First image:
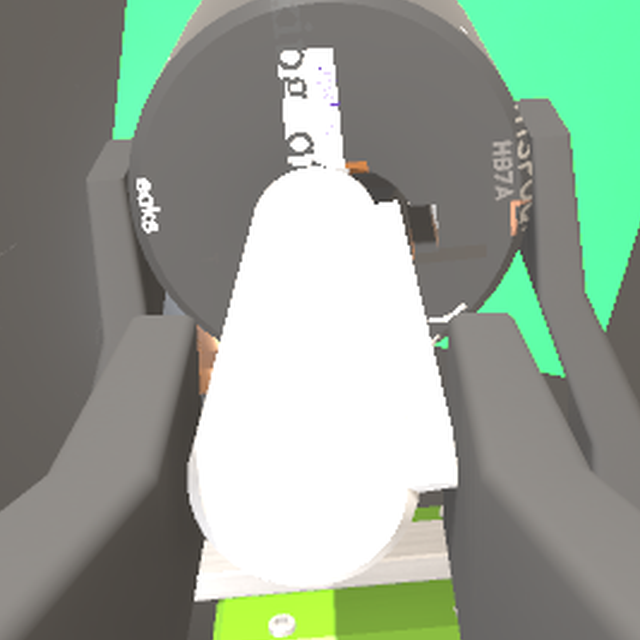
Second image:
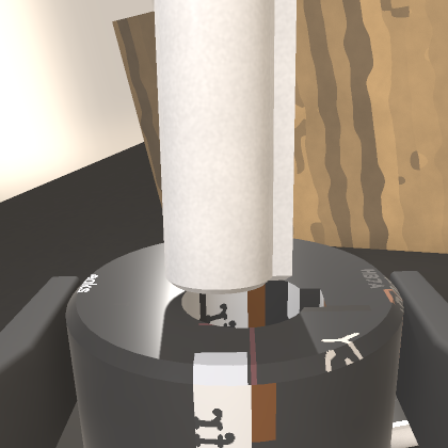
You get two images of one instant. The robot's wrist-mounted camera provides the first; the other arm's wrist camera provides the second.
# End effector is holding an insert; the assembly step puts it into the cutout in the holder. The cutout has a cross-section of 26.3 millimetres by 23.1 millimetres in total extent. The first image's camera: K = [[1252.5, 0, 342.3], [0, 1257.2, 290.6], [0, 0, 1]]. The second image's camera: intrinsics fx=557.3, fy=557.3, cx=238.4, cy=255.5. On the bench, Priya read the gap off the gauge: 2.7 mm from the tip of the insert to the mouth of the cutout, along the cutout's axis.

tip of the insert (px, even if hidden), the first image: [316, 229]
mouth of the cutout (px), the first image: [346, 236]
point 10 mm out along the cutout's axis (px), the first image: [346, 259]
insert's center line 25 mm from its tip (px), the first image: [314, 271]
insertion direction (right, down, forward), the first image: [-0.01, -0.39, 0.92]
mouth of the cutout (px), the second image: [243, 298]
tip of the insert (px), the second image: [219, 279]
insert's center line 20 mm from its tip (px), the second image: [217, 172]
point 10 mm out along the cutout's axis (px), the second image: [243, 247]
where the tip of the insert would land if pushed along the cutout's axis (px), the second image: [220, 292]
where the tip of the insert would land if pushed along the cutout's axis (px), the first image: [316, 223]

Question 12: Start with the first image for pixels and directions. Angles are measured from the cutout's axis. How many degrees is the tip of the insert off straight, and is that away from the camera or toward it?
6°, away from the camera

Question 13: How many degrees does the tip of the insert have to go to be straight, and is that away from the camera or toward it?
6°, toward the camera

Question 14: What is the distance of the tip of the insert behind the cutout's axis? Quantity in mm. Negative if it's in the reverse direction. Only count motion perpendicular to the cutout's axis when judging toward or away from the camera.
-2.3

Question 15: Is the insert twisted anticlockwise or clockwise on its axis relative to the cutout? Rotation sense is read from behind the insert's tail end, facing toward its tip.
anticlockwise

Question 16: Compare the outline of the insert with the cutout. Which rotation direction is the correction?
Clockwise

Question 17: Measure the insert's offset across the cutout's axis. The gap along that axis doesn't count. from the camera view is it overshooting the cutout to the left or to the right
to the left

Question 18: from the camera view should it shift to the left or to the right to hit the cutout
to the right

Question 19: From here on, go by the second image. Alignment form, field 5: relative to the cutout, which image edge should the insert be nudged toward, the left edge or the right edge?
Right edge
